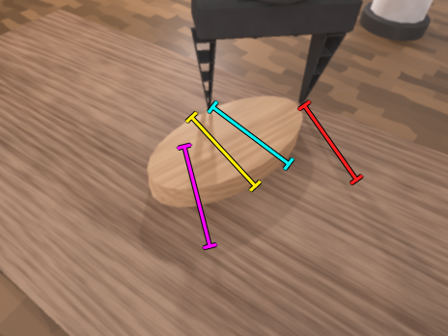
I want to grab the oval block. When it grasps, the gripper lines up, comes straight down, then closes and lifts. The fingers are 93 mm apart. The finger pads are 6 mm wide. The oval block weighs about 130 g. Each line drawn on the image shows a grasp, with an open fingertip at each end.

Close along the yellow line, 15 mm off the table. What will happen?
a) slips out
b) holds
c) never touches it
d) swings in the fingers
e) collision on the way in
b
